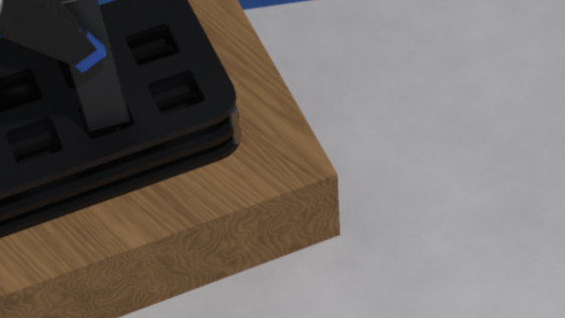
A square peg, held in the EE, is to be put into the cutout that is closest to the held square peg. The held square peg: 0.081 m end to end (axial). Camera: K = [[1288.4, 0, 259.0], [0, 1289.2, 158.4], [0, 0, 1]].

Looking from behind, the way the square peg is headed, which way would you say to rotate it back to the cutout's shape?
Counterclockwise.

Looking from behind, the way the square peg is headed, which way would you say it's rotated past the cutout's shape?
Clockwise.

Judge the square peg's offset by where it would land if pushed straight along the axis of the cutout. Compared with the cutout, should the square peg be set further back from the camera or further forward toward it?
Further back

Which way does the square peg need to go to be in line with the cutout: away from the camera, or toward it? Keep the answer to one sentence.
It needs to go away from the camera.

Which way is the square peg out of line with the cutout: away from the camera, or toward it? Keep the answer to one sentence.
It is out of line toward the camera.

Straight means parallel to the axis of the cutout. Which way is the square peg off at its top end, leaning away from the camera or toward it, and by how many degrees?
Away from the camera, 5°

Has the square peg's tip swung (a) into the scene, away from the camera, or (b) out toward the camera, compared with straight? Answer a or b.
b

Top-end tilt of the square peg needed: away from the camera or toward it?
The top end needs tilting 5° toward the camera.
